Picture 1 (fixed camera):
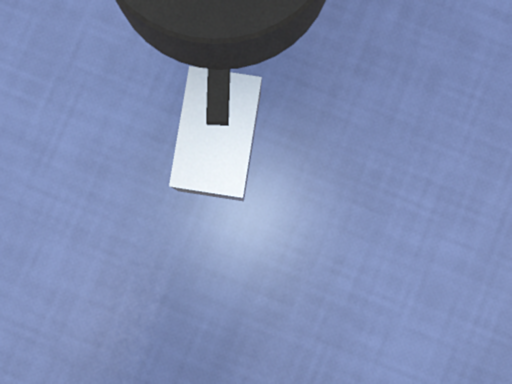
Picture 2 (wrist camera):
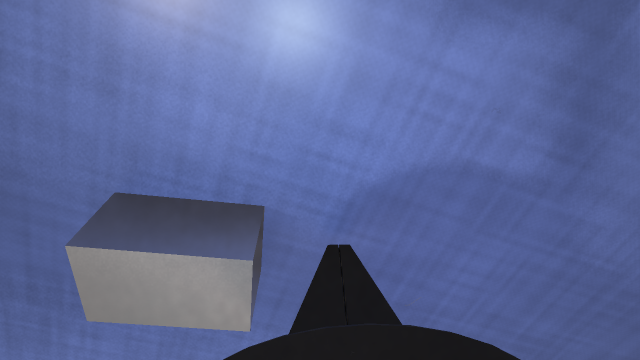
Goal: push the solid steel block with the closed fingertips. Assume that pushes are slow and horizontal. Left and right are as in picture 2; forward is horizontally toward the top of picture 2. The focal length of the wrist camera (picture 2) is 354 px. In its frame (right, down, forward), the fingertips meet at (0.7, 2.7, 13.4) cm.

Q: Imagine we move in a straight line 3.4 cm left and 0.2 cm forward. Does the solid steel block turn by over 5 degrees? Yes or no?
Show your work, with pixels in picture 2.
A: The push goes from (338, 250) to (249, 247).
In picture 2, it goes mostly left.
The center of mass is at (180, 260). Projected to the push's height, it's at (187, 245).
The push's line passes through the center of mass.
Pushing left, through the center of mass, slides it with almost no turn.
Answer: No
